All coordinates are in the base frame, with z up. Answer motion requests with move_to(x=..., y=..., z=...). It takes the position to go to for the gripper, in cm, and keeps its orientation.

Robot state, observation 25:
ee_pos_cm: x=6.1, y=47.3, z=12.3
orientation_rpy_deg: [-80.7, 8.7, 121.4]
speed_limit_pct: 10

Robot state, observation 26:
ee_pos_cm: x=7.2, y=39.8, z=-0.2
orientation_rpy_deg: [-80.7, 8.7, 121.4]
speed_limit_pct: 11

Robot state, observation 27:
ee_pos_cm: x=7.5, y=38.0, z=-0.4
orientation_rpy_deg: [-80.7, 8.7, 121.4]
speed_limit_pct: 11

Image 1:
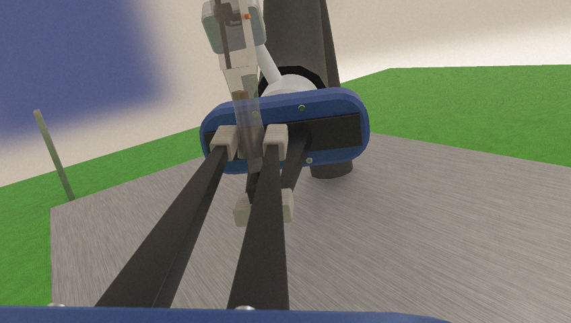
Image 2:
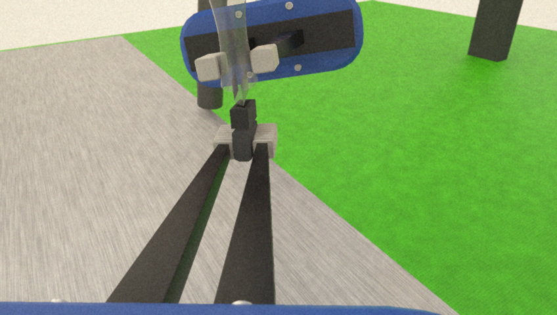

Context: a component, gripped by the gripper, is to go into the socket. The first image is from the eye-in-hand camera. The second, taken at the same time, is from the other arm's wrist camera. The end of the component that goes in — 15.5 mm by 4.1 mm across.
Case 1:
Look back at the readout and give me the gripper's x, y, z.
x=7.5, y=38.0, z=-0.4

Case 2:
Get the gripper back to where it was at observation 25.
move_to(x=6.1, y=47.3, z=12.3)
